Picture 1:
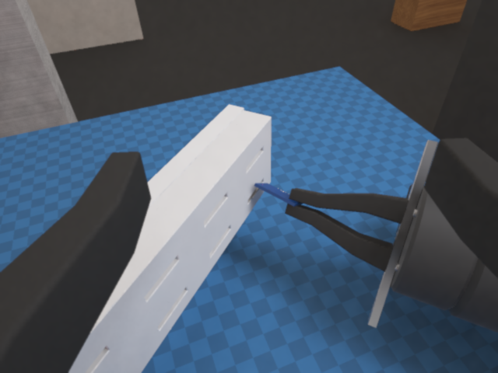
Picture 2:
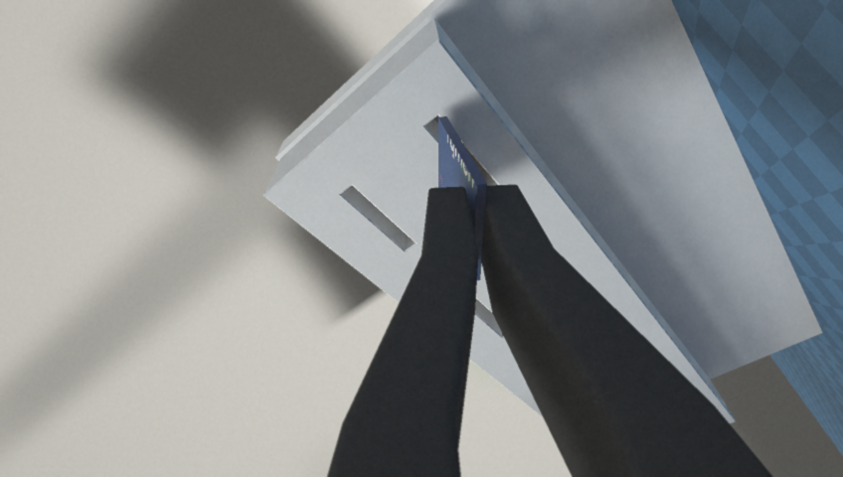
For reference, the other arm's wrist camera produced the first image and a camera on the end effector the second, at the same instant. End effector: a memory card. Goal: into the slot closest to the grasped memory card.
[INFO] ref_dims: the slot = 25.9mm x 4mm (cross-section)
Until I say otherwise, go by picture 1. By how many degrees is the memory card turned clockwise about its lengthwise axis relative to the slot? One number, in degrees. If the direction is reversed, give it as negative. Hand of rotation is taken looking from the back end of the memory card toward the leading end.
38.5

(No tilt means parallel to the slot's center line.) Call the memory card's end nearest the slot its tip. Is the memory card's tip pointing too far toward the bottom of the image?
No

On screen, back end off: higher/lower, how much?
Lower, 9.3°

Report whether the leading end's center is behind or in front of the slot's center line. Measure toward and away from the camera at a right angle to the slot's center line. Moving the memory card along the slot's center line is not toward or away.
in front

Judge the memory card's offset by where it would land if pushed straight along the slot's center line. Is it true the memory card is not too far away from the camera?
Yes
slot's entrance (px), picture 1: (256, 190)
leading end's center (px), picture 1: (260, 184)
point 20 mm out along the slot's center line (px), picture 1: (281, 198)
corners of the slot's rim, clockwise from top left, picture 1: (263, 178), (263, 182), (248, 204), (247, 200)
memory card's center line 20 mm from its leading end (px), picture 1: (284, 196)
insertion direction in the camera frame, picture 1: [-0.89, -0.28, 0.35]
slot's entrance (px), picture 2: (463, 157)
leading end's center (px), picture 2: (442, 161)
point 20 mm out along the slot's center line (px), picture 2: (473, 199)
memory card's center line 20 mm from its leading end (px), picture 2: (462, 204)
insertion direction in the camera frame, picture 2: [-0.03, -0.60, 0.80]
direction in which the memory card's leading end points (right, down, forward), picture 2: [-0.19, -0.60, 0.78]
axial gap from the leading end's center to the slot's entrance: 1.9 mm
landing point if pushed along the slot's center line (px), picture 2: (441, 158)
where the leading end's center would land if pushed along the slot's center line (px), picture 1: (258, 183)

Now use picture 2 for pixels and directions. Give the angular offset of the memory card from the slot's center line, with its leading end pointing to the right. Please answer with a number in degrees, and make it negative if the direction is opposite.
-8.9

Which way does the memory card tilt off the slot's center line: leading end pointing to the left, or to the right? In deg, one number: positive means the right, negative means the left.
-8.9
